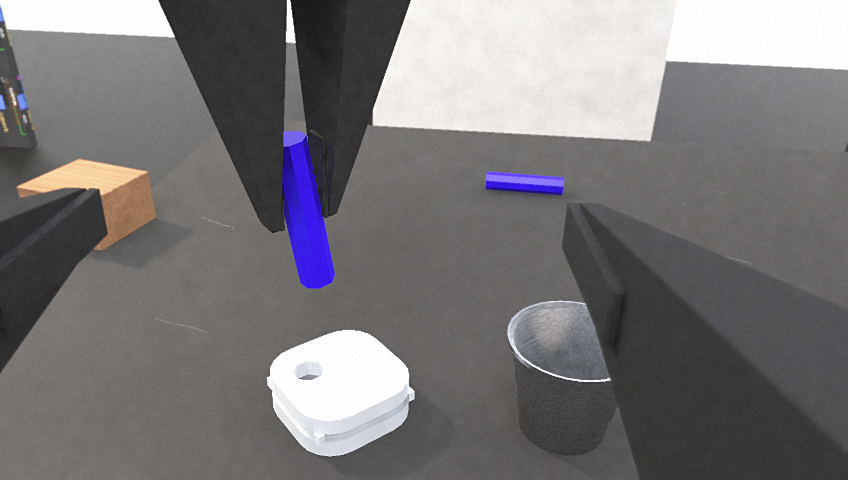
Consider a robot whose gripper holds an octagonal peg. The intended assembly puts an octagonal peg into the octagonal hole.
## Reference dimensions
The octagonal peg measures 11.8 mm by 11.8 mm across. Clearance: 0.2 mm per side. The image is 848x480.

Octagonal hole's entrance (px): (308, 370)
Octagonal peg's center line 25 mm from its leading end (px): (304, 220)
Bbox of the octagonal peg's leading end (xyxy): [300, 269, 334, 288]
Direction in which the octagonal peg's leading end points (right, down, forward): [0.09, 0.83, 0.54]
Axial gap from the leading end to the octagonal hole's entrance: 51.4 mm
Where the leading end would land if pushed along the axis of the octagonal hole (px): (324, 388)
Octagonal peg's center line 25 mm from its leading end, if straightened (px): (314, 217)
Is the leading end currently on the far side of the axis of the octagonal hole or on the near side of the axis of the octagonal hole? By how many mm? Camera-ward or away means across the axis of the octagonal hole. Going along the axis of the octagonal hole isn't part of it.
11.9 mm to the near side
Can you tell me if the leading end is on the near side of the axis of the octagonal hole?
Yes
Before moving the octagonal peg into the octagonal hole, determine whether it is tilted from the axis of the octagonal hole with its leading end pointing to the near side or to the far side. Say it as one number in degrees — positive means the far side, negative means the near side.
3
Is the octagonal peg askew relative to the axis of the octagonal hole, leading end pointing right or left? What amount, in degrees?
8° right
